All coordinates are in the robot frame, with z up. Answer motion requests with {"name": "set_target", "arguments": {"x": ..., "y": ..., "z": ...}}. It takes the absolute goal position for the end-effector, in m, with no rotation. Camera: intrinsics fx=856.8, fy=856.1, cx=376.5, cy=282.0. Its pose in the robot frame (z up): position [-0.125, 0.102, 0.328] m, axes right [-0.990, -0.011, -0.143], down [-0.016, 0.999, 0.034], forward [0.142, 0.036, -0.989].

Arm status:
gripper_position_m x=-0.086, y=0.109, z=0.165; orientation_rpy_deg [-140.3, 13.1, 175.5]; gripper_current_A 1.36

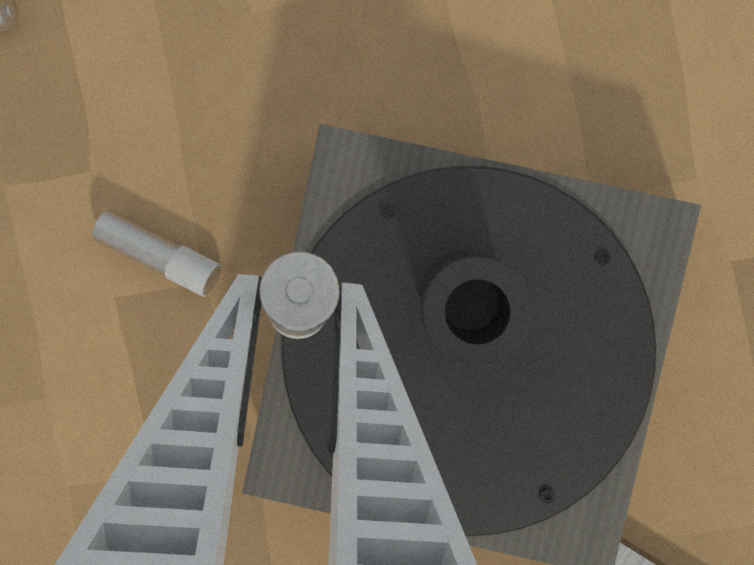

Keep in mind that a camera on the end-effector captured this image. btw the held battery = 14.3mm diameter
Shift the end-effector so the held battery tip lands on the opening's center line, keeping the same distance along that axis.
{"name": "set_target", "arguments": {"x": -0.129, "y": 0.110, "z": 0.161}}
